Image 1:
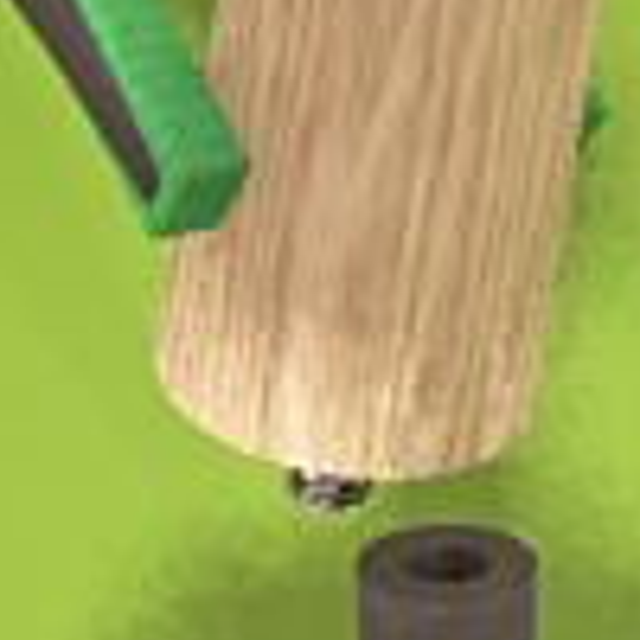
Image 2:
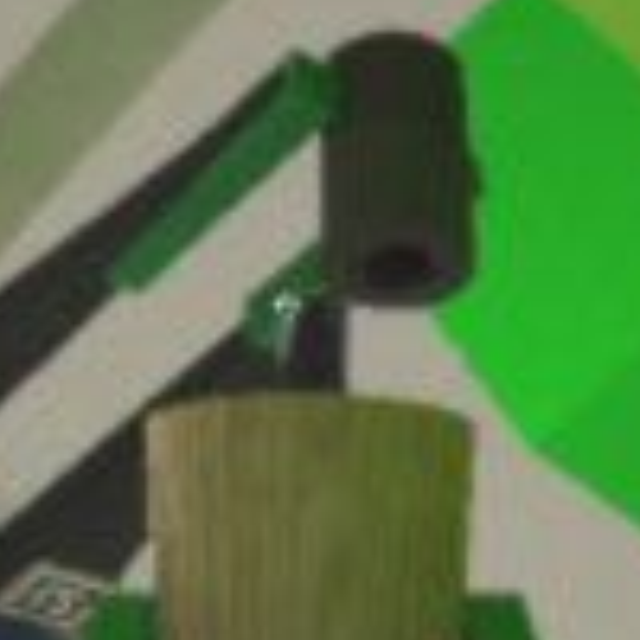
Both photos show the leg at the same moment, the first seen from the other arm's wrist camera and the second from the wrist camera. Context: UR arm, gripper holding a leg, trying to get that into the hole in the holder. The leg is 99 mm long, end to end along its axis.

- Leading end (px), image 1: [327, 490]
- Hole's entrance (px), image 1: [446, 560]
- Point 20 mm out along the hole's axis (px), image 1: [443, 360]
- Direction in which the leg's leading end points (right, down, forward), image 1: [-0.17, 0.74, 0.65]
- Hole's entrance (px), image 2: [398, 268]
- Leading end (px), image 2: [313, 300]
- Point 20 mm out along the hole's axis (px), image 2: [403, 428]
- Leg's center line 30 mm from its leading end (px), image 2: [310, 588]
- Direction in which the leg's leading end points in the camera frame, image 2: [0.01, -0.99, 0.10]
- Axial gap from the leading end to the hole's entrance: 8 mm
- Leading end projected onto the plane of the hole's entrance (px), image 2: [313, 237]
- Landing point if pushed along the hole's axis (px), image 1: [330, 569]
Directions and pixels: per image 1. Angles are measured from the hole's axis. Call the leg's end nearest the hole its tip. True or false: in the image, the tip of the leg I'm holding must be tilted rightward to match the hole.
True
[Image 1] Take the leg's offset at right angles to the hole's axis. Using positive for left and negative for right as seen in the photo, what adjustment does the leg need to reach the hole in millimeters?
-11 mm
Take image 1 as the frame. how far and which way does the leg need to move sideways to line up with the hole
11 mm right
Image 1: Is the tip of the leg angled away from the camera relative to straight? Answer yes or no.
yes
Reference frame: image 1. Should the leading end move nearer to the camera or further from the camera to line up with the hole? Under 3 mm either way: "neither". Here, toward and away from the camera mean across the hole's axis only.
neither
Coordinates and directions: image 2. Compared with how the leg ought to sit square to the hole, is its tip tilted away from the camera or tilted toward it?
Toward it
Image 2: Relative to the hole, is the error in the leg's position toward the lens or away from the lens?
Toward the lens
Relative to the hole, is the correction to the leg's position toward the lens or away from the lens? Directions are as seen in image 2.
Away from the lens
